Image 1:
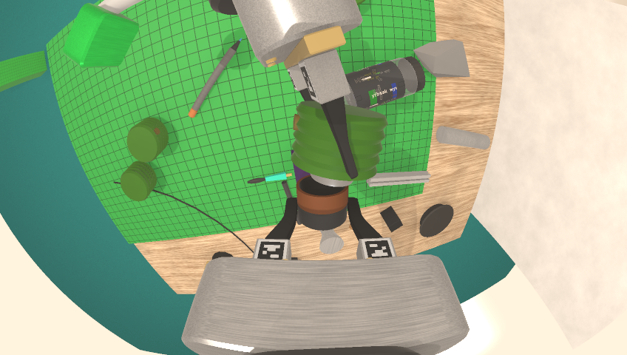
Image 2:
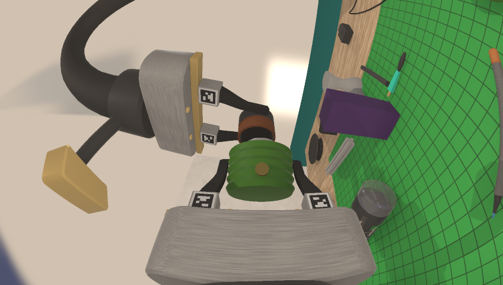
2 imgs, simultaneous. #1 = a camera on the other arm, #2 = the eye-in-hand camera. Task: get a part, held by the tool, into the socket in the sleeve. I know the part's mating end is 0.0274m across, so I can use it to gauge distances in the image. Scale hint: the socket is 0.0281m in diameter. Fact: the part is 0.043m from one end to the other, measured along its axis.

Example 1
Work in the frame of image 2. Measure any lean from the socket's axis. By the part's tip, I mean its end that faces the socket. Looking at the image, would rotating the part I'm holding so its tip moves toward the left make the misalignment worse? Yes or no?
No
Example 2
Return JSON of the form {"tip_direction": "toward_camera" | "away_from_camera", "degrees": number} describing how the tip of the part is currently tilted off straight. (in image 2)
{"tip_direction": "toward_camera", "degrees": 8}
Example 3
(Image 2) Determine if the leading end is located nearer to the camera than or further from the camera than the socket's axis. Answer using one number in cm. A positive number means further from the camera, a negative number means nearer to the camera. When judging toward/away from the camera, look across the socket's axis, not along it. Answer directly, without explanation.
+0.69
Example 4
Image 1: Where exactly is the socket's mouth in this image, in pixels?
(322, 184)
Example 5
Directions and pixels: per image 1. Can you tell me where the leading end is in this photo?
(331, 176)
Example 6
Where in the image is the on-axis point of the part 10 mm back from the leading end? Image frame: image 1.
(334, 161)
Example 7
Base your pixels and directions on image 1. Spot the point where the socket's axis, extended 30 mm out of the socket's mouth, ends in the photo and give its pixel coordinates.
(322, 135)
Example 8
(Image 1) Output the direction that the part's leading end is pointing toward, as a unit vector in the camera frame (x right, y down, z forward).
[-0.12, 0.90, 0.42]
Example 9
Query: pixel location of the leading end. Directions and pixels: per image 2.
(260, 145)
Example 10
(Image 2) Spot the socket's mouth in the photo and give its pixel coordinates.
(256, 138)
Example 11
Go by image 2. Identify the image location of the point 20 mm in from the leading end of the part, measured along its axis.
(260, 167)
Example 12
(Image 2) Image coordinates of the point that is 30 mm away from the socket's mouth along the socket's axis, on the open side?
(257, 169)
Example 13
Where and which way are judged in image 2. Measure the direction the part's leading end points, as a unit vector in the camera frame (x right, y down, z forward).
[0.03, -0.86, 0.51]
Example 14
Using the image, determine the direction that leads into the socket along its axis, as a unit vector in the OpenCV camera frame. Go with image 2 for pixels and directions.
[0.01, -0.77, 0.63]
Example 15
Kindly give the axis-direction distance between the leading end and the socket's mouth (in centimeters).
0.24
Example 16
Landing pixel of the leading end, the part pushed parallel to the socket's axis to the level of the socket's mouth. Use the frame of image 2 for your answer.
(260, 143)
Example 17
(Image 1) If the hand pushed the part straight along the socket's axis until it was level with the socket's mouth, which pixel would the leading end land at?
(331, 180)
